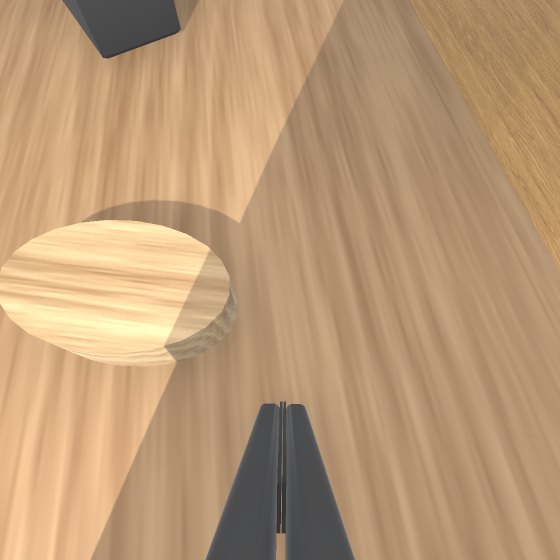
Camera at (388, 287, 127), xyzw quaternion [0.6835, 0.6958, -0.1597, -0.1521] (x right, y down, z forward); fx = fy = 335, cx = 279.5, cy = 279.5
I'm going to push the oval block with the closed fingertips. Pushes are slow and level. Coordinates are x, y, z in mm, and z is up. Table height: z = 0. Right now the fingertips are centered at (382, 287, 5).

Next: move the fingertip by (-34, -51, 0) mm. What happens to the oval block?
It slides along with almost no turn.

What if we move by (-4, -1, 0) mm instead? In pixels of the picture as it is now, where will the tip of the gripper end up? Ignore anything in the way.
(281, 409)
